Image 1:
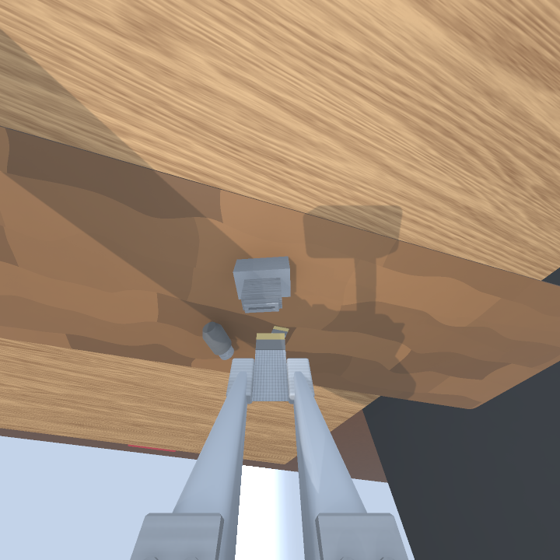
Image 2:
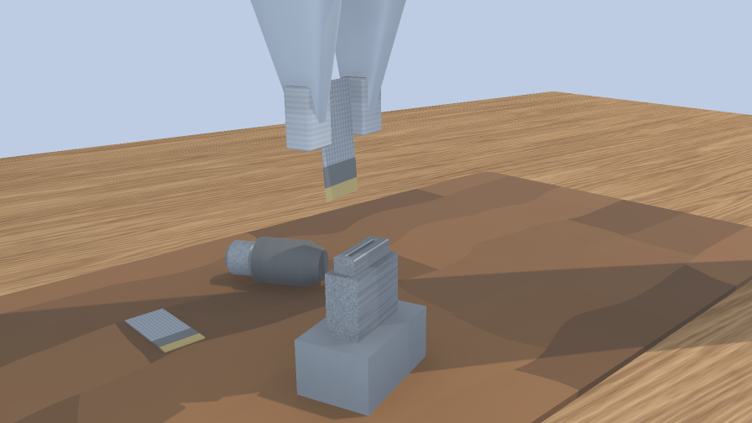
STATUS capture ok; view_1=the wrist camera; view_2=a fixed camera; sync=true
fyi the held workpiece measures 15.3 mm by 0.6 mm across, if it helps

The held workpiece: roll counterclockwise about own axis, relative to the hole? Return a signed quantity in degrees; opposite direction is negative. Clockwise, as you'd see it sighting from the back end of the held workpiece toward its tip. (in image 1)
-4

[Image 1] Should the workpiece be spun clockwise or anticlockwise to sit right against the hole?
anticlockwise

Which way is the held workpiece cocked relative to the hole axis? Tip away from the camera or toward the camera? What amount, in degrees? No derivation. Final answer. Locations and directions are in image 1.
4° toward

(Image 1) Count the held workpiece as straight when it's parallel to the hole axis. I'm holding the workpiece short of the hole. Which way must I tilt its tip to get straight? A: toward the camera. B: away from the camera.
B

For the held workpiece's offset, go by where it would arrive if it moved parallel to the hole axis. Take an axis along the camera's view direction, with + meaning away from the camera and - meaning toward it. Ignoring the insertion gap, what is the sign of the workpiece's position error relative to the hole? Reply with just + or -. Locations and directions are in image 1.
+

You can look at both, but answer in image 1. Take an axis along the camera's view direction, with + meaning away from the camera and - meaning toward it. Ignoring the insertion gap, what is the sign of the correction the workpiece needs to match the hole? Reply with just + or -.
-

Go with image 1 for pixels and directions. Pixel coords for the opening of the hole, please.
(261, 308)

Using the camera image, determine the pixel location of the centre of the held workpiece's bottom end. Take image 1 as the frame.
(270, 333)

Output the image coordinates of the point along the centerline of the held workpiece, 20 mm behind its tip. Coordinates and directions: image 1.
(270, 369)

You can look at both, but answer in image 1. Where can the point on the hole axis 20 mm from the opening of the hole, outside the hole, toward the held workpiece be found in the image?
(259, 334)

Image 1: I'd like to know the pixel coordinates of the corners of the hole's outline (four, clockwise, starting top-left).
(248, 308), (274, 306), (274, 308), (248, 310)

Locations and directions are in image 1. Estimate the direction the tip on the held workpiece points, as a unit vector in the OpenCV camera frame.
[0.00, -0.60, 0.80]

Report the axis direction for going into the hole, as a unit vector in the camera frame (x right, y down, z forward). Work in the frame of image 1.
[0.00, -0.54, 0.84]

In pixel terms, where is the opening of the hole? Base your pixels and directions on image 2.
(362, 247)

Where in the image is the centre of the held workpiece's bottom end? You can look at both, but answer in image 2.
(342, 195)

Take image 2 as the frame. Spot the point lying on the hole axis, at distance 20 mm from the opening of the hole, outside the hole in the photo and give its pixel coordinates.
(361, 183)

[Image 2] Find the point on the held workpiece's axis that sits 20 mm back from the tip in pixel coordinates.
(336, 127)

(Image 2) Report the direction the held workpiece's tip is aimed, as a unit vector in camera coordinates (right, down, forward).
[0.07, 0.96, 0.25]

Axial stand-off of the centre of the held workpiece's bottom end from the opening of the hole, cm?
1.72 cm

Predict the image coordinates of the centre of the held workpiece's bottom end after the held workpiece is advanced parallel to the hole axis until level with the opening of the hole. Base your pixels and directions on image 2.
(343, 251)

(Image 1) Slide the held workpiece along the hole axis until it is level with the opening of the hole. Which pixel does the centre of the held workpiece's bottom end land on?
(270, 311)
